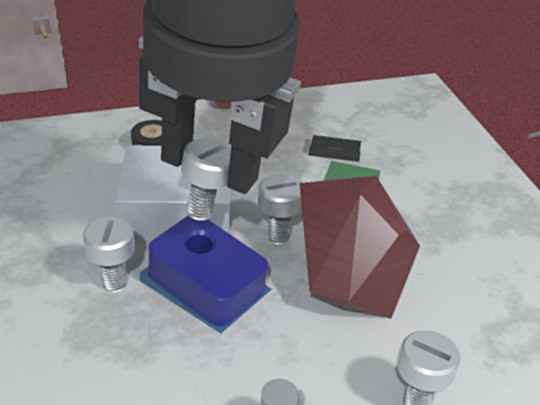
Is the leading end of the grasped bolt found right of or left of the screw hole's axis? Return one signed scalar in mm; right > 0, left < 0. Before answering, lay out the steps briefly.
Tip at (198, 212), screw hole at (199, 241)
Gap along the axis ≈ 25.6 mm
Pushed straight in, it lands at (196, 241)
Its miss has a component of 3.2 px left
Scale that way ≈ 1.6 px/mm
Offset = 3.2 / 1.6 = 2.0 mm
Answer: -2.0
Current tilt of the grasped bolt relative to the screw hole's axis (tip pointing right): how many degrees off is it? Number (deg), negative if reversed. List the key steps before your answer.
Tip at (198, 212)
30 mm back along its center line: (207, 173)
If it were straight, that would be at (201, 174)
The difference has a component of 5.2 px right
At about 1.74 px/mm, that's 5.2 / 1.74 = 3.0 mm
Its rear end leans asin(3.0 / 30) = 6° that way, so its tip points left
Answer: -6
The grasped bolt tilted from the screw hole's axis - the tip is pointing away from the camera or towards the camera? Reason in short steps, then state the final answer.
If it were straight, the grasped bolt would be seen about 47° from end-on
It's seen about 50° from end-on
Its rear end leans 50 - 47 = 3° away from the camera, so its tip points towards the camera
Answer: towards
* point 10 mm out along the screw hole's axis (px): (200, 230)
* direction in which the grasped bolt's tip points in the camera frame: [-0.20, 0.74, 0.64]
